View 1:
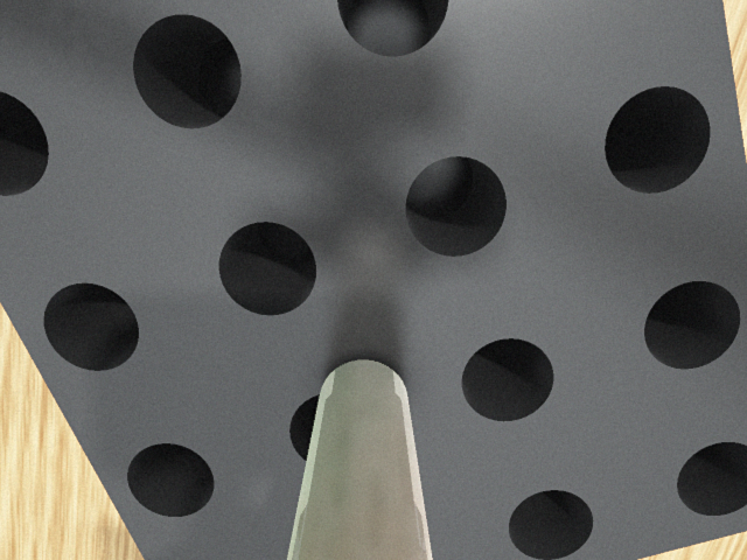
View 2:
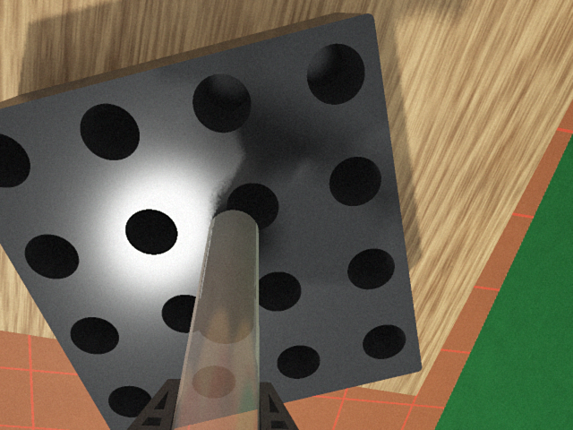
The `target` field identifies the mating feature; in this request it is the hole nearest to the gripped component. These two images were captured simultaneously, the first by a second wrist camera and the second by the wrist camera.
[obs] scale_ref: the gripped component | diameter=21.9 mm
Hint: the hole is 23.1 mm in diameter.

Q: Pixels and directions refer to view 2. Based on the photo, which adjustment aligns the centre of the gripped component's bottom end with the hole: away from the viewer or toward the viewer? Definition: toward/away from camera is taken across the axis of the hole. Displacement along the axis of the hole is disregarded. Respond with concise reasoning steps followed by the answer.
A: View 2: leading end at (233, 230), hole at (252, 207)
View 1: leading end at (363, 399), hole at (334, 432)
Let g be the gap along the axis, d the offset away from view 2's camera, and s the offset to the right in view 2
s ≈ -8.0 mm
In view 2 it looks 10.2 mm out along the axis: 0.4 g + 0.91 d + 0.05 s = 10.2
In view 1 it looks -8.7 mm out along the axis: 0.53 g - 0.84 d + 0.12 s = -8.7
Solving: g = 2.3 mm, d = 10.6 mm
So: Toward

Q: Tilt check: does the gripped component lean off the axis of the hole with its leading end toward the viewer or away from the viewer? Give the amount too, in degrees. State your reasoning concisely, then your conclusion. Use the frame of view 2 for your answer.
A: Leading end at (233, 230)
50 mm back along its center line: (227, 305)
If it were straight, that would be at (228, 296)
The difference has a component of 8.8 px away from the viewer
At about 2.41 px/mm, that's 8.8 / 2.41 = 3.7 mm
Its back end leans asin(3.7 / 50) = 4° that way, so its leading end points toward the viewer
So: 4° toward

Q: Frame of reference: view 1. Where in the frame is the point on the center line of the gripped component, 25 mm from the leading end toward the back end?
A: (362, 451)

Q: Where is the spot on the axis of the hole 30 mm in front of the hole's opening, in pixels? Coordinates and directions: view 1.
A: (324, 511)

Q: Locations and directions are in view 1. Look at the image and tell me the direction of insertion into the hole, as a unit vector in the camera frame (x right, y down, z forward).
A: [0.00, -0.30, 0.95]

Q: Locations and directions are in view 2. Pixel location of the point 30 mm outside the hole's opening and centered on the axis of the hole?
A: (253, 239)

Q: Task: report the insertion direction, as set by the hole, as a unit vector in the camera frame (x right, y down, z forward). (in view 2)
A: [-0.07, -0.42, 0.91]

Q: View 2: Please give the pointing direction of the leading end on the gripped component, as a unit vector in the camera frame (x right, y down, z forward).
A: [-0.06, -0.48, 0.87]

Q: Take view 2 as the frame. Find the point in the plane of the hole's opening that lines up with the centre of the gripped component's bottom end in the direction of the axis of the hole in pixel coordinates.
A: (234, 228)

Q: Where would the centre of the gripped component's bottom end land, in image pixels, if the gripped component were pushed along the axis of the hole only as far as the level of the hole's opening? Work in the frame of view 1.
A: (363, 395)

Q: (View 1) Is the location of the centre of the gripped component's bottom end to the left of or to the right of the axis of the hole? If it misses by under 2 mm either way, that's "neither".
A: Right

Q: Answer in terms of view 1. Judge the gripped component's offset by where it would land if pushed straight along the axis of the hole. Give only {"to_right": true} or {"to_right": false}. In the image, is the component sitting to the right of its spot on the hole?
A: {"to_right": true}
